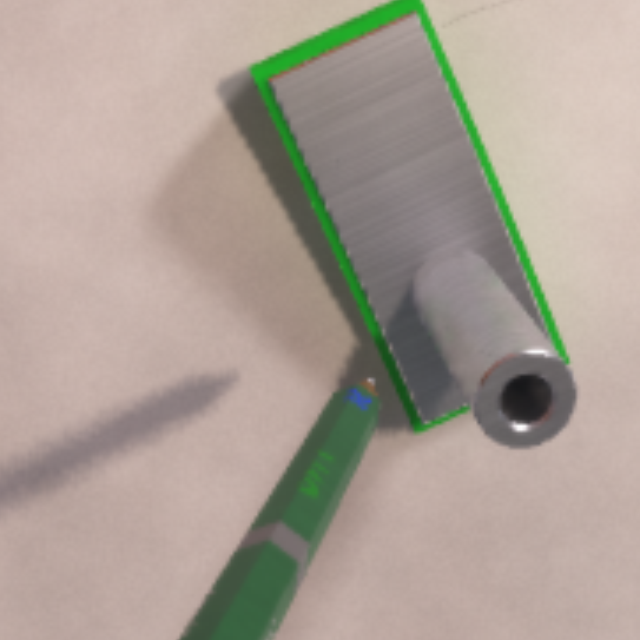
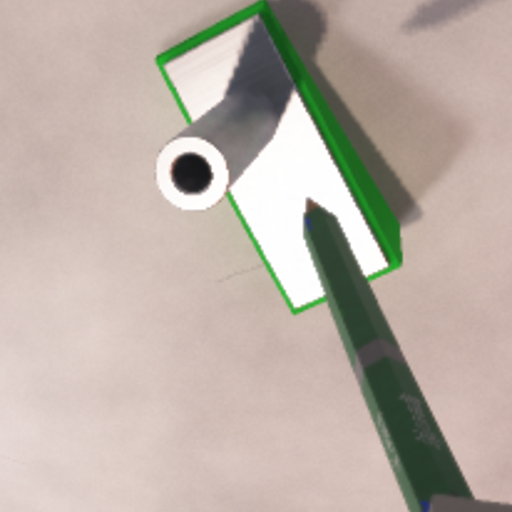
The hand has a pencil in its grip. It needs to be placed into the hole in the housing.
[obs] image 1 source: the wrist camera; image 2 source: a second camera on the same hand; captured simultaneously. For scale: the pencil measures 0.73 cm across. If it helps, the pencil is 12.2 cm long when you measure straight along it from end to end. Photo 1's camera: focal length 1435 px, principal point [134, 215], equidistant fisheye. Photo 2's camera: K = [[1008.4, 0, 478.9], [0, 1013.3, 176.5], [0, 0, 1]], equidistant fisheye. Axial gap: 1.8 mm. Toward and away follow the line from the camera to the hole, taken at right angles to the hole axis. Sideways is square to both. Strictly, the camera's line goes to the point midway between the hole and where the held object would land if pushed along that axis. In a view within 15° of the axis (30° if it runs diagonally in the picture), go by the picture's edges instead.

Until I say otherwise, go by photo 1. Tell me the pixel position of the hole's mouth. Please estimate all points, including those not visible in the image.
[527, 401]

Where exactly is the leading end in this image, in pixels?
[370, 381]

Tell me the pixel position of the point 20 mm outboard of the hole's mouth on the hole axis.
[564, 458]

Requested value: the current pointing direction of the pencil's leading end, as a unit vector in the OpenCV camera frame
[0.30, -0.16, 0.94]

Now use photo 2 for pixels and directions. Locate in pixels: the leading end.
[308, 197]

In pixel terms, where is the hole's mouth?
[191, 174]

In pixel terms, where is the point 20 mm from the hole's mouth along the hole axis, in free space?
[161, 203]

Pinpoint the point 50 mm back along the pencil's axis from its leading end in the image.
[358, 316]

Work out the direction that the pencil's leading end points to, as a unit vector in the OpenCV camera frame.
[-0.30, -0.33, 0.89]

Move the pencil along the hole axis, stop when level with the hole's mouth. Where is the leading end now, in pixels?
[309, 195]

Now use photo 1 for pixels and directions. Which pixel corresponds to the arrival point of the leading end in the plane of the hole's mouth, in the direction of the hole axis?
[368, 376]

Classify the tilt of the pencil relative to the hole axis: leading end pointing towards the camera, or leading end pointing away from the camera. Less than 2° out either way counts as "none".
away

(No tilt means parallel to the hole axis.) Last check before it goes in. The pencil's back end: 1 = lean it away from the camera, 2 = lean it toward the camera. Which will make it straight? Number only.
1

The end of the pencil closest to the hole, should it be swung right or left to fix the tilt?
It should be swung left.

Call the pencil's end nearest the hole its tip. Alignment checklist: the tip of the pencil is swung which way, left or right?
right

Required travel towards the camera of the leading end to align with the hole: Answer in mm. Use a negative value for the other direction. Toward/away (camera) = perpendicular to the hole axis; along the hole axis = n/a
-15.7

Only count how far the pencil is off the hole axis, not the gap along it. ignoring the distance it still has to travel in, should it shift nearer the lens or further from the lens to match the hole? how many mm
further from the lens, 15.7 mm

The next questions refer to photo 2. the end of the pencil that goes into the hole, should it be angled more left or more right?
right

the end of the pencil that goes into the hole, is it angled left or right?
left
